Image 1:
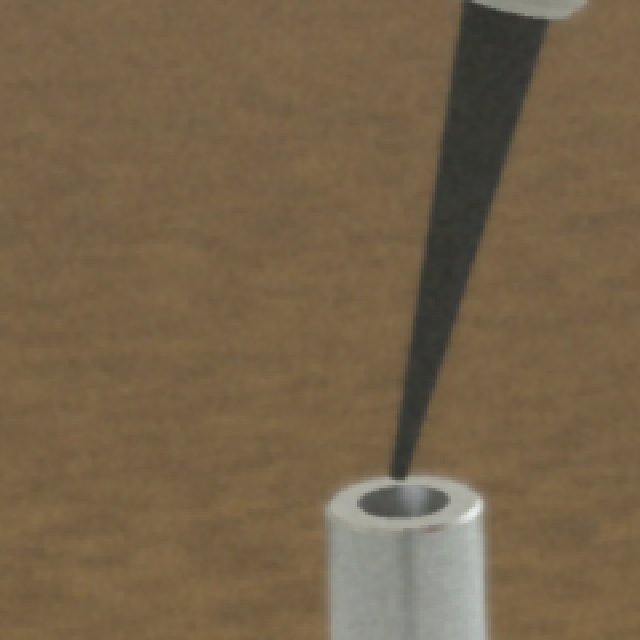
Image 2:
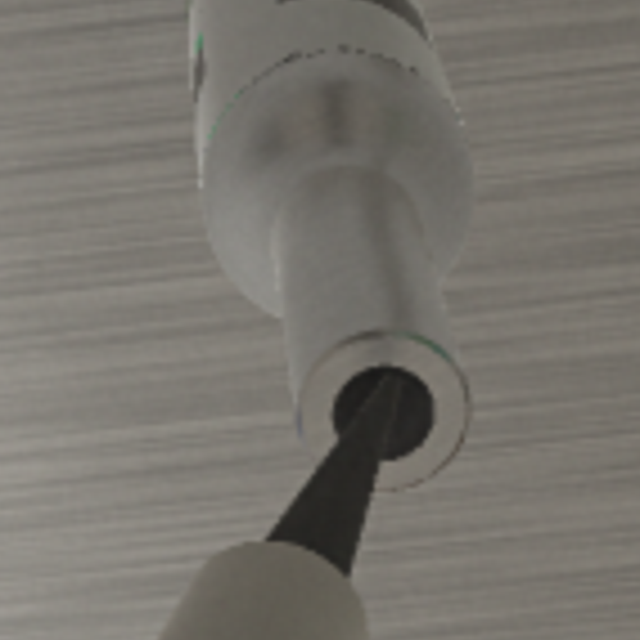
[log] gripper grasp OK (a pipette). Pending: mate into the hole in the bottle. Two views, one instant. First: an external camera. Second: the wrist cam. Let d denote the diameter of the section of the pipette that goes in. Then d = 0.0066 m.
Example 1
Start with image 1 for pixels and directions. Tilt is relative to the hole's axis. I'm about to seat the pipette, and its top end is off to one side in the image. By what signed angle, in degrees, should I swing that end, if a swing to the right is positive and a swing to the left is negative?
-14°
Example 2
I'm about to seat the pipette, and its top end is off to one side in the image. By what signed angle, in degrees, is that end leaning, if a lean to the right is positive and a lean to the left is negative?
14°
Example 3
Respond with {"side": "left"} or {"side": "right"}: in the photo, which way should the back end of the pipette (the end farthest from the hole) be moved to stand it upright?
{"side": "left"}
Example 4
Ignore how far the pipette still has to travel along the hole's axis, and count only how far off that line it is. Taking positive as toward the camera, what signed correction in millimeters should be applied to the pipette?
-3.5 mm
